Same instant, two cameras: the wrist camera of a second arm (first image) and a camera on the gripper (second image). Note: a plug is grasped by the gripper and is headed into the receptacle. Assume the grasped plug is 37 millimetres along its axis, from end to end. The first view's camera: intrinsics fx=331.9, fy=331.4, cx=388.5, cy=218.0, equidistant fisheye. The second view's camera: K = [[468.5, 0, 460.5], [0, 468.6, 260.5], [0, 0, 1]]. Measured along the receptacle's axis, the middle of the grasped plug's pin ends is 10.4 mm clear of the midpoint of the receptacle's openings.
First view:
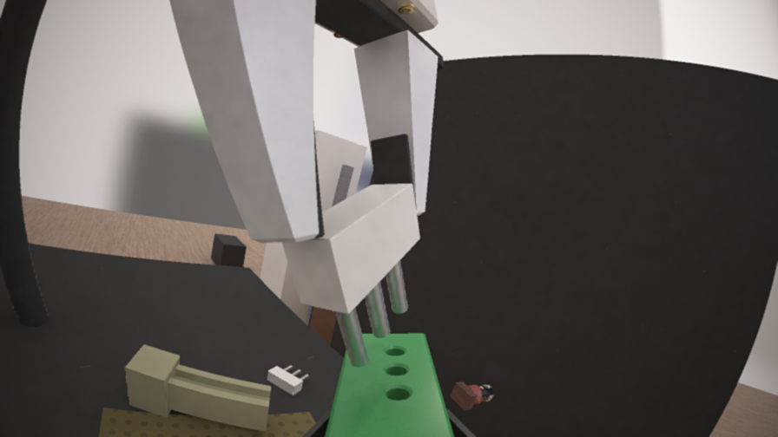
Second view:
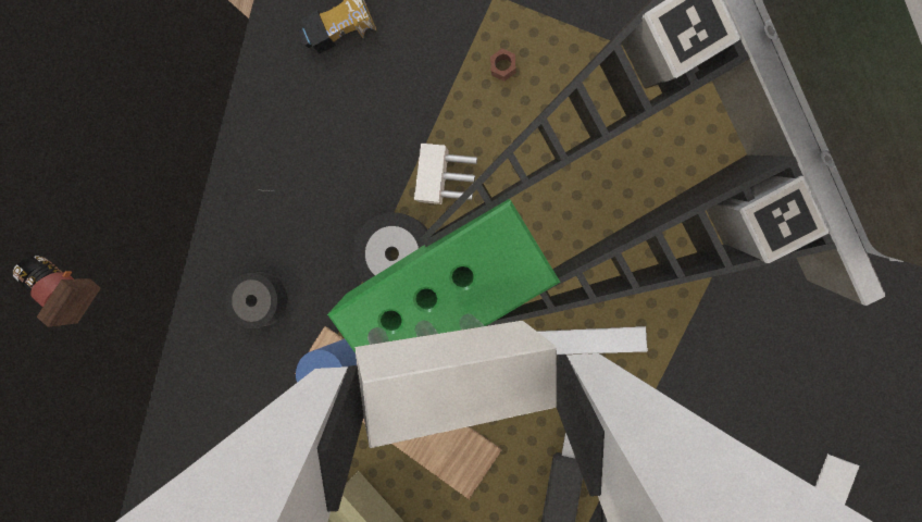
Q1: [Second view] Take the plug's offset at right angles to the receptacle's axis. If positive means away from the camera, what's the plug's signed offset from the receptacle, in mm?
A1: +4.6 mm
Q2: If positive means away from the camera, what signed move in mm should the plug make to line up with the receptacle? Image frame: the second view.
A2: -4.6 mm
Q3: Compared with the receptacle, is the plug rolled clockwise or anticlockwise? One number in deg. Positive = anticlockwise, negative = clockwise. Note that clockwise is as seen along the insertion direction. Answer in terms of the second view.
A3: -29.2
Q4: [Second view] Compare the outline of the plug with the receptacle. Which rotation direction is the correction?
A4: Counterclockwise
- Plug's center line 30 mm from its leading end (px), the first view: [360, 234]
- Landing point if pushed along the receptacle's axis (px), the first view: [381, 365]
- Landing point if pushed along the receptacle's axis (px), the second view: [426, 316]
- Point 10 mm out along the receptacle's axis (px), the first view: [396, 337]
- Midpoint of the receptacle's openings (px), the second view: [426, 299]
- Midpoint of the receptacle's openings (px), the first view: [396, 369]
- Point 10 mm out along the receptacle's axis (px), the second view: [423, 310]
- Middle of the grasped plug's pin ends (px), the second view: [423, 329]
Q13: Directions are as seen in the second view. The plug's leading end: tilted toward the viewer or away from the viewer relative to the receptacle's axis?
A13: Away
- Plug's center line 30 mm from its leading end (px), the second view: [456, 379]
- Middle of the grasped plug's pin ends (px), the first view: [381, 332]
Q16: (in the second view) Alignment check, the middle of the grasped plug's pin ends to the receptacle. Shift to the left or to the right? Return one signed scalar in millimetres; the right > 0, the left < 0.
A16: -1.3
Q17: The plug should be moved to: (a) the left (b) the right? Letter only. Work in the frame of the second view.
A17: a
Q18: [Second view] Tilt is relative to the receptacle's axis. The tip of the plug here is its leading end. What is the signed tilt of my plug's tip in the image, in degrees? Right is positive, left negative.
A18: -16.9°
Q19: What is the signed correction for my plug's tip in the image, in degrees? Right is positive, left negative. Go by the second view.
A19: 16.9°
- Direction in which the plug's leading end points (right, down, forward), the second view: [-0.29, -0.20, 0.94]
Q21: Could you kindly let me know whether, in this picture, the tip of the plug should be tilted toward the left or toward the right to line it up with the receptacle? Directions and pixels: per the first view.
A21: The tip should be tilted toward the left.
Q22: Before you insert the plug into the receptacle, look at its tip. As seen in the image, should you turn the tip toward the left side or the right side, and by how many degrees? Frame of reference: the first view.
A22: The left side, 9.0 degrees
